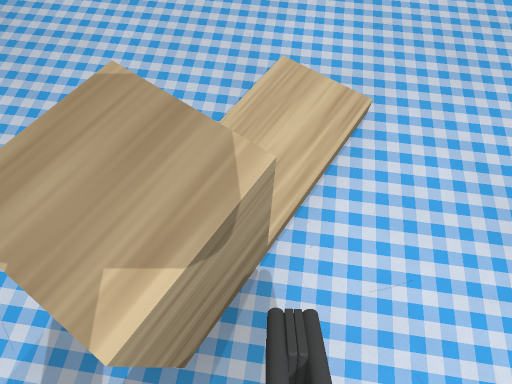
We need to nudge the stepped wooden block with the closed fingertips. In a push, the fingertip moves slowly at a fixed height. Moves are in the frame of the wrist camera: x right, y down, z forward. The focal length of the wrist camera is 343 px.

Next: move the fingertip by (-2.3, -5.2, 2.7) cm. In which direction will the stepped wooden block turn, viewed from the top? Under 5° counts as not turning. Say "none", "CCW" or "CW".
CCW
